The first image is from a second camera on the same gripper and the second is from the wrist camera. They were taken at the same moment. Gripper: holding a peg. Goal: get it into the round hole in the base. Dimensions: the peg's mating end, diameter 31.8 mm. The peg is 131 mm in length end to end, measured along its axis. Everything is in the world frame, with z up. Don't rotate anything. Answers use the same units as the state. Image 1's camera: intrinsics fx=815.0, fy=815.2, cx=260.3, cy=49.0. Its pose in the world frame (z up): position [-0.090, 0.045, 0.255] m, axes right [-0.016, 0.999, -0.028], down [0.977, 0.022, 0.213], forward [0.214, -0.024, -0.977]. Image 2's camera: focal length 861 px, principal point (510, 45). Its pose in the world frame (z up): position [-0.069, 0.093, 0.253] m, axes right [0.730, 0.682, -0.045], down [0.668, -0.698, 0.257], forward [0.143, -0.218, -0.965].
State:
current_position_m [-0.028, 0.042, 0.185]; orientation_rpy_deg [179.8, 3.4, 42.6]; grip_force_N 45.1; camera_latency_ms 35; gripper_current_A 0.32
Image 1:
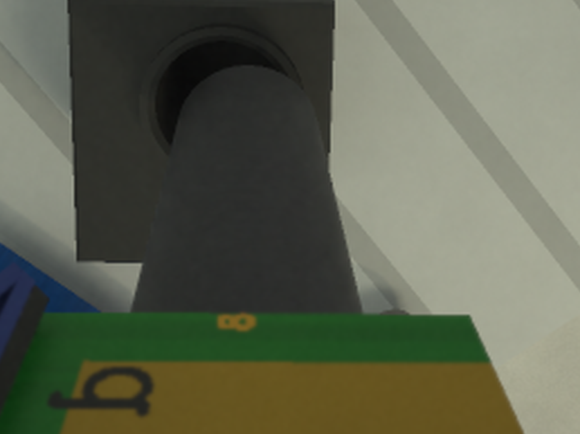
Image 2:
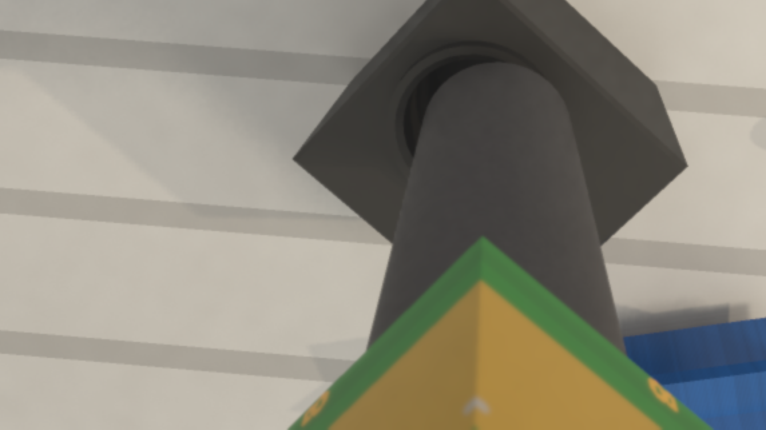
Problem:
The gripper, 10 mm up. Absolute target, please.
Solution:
[-0.028, 0.042, 0.195]
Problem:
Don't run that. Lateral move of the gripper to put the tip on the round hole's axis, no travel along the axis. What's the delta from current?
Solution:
[-0.002, -0.007, 0.000]
